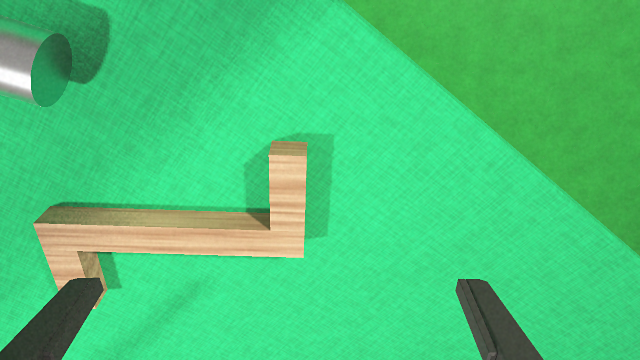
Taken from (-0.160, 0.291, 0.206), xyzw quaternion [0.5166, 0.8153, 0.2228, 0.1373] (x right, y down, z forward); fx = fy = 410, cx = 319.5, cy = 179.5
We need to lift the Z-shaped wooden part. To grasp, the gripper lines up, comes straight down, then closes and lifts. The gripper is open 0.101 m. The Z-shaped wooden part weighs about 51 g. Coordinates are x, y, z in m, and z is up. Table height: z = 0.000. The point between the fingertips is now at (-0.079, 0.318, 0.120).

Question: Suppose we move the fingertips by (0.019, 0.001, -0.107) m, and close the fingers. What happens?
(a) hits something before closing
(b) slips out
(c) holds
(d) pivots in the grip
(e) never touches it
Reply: c

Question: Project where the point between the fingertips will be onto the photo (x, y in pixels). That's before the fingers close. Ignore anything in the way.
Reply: (283, 161)

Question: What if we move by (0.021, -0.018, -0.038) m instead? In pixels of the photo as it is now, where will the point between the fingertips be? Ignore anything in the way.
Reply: (222, 234)

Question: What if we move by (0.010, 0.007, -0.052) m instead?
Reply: (296, 213)
